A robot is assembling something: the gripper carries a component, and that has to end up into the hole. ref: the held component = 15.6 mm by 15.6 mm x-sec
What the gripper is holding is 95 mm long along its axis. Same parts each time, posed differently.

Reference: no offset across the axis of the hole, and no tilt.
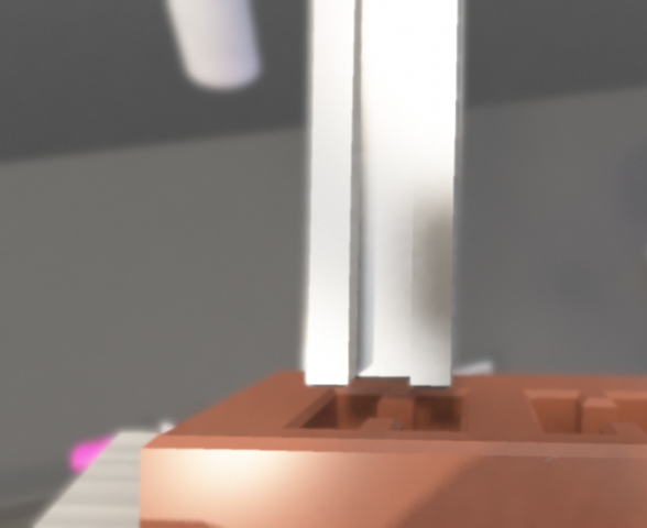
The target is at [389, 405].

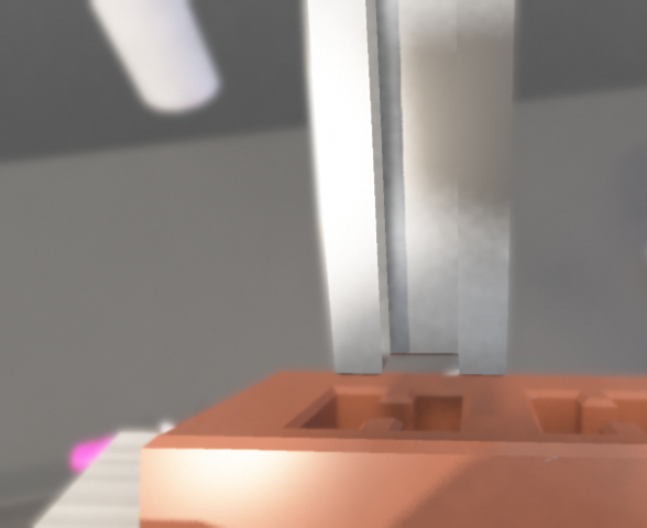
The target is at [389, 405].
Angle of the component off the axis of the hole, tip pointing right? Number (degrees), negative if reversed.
2
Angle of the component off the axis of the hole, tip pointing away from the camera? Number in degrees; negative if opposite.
15
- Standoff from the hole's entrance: 9 mm
